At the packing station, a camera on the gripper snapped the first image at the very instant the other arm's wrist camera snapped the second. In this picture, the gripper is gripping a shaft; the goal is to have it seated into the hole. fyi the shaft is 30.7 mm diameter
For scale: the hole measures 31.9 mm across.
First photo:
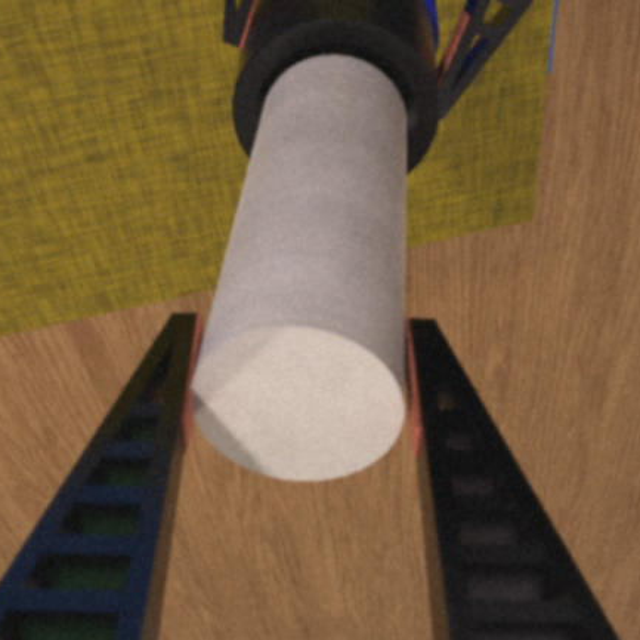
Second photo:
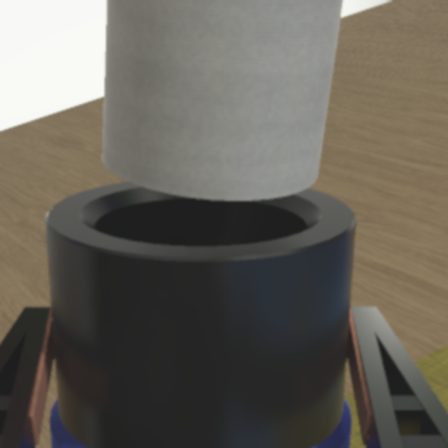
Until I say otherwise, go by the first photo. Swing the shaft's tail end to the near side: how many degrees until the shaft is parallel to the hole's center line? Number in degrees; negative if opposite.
-6
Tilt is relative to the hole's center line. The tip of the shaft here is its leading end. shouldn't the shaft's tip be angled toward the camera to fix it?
yes
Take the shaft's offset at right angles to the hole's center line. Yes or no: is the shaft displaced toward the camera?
Yes
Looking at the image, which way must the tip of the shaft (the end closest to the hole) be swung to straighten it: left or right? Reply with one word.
left
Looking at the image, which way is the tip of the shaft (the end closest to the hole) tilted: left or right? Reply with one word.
right
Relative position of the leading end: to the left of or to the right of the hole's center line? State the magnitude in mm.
0.2 mm left
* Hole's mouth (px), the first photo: (335, 118)
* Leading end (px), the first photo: (334, 124)
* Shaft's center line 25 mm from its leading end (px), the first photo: (326, 186)
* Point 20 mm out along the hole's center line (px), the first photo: (333, 173)
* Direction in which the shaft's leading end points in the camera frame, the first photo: [0.09, -0.66, 0.75]
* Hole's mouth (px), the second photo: (200, 210)
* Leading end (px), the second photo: (210, 163)
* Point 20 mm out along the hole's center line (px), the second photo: (200, 71)
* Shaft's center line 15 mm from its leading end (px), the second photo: (219, 54)
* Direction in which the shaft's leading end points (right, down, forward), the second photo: [-0.08, 0.87, 0.48]
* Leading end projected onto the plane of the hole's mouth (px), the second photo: (209, 216)
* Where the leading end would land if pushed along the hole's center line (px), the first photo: (335, 104)
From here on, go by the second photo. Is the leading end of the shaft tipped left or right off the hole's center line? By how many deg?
5° left
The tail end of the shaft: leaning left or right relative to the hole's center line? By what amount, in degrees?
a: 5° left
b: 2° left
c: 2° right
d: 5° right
d
